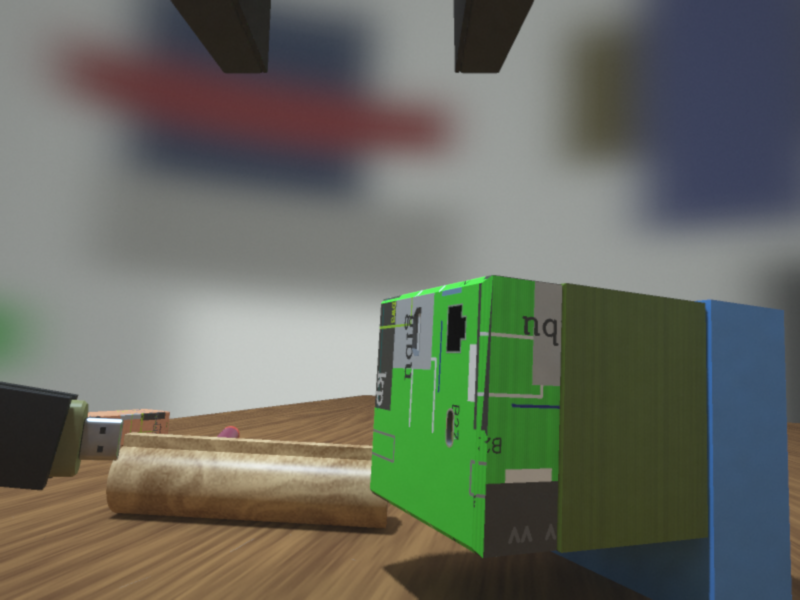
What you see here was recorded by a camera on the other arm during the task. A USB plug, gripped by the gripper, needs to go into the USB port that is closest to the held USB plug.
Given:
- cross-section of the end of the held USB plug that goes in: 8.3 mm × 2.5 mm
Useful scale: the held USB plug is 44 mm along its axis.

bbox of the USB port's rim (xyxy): [446, 410, 453, 445]
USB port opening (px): [449, 427]
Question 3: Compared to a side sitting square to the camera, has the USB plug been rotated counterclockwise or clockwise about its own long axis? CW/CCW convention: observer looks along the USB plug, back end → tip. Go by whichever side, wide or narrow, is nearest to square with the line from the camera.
clockwise
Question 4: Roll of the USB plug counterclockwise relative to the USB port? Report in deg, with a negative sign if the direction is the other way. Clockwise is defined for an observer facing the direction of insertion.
2
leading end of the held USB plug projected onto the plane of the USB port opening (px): [449, 439]
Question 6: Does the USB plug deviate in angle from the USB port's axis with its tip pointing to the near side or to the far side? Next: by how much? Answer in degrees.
near side, 5 degrees
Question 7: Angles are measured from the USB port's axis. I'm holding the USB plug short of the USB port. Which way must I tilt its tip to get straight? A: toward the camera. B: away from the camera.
B
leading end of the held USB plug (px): [120, 439]
